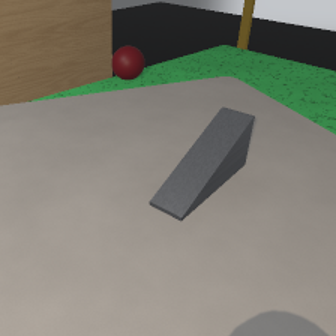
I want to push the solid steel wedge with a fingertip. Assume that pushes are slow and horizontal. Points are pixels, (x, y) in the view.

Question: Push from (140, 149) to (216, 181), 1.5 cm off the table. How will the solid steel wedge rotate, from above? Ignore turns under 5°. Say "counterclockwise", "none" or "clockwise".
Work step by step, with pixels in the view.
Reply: In the view, it goes mostly right.
The center of mass is at (212, 159).
The push's line passes below the center of mass.
Pushing right, below the center of mass, turns it counterclockwise.
Answer: counterclockwise
